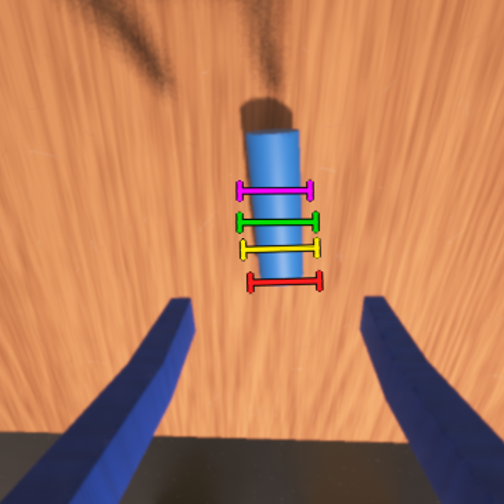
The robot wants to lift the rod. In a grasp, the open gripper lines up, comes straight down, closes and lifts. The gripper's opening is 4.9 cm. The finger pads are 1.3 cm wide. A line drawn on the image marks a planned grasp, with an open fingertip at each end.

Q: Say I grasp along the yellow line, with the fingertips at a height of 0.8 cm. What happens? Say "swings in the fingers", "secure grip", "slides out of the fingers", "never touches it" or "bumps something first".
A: secure grip
